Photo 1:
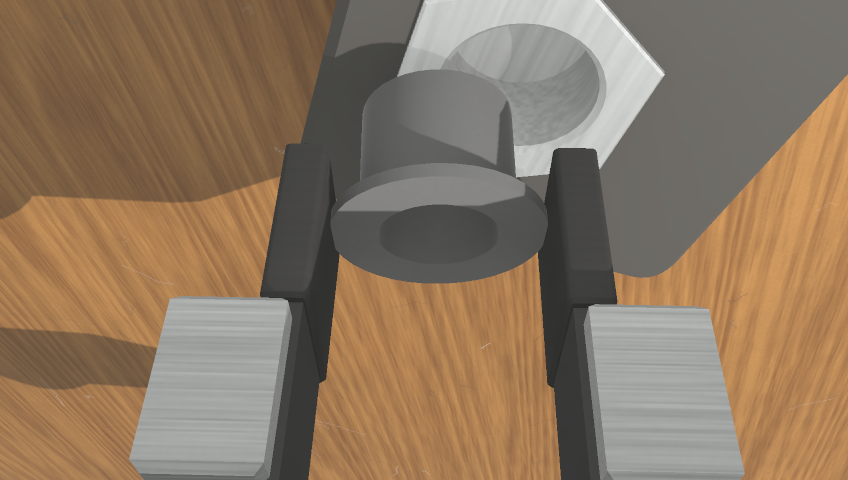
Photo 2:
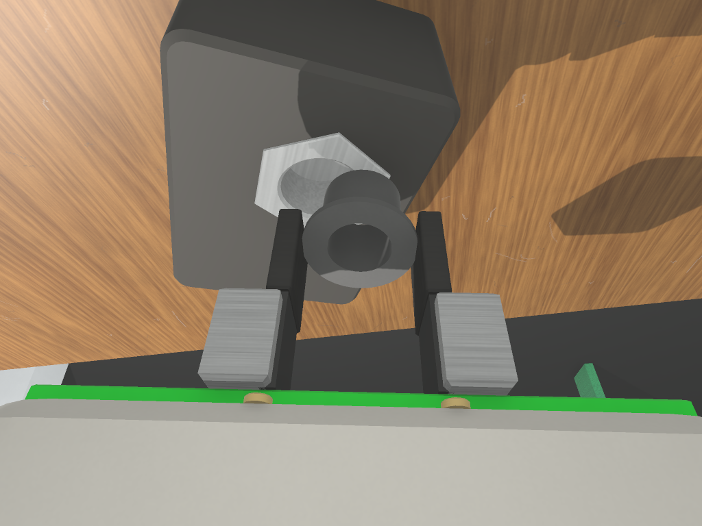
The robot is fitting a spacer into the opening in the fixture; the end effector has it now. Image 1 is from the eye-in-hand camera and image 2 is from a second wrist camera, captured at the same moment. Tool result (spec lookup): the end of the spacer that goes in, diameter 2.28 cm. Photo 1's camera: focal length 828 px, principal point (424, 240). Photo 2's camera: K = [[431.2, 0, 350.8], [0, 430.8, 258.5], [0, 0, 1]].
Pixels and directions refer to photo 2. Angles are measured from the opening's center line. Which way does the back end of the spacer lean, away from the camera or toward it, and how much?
Toward the camera, 10 degrees.
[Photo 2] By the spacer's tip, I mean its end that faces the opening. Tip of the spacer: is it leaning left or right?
Right.
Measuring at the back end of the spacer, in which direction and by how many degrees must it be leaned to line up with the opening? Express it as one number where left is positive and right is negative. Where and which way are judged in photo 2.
-5°
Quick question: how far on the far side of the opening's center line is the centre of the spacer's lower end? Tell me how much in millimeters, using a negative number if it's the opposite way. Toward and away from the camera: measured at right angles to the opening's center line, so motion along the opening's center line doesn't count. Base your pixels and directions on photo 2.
-0.7
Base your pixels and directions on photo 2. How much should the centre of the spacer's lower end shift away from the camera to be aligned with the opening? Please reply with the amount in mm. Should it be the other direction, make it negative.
0.7
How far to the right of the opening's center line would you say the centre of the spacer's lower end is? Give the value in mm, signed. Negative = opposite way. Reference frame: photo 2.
12.6
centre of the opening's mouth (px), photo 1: (520, 94)
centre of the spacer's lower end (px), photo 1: (437, 118)
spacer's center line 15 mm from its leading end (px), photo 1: (438, 202)
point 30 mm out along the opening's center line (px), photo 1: (516, 242)
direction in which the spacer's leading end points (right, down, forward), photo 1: [0.00, -0.88, 0.48]
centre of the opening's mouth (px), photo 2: (320, 191)
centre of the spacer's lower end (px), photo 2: (362, 202)
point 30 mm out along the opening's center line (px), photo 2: (320, 271)
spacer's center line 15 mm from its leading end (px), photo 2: (360, 235)
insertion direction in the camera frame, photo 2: [-0.04, -0.81, 0.59]
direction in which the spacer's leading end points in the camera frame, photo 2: [0.05, -0.69, 0.72]
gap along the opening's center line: 5.9 mm
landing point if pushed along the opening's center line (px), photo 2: (361, 188)
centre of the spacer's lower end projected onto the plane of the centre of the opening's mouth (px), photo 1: (439, 93)
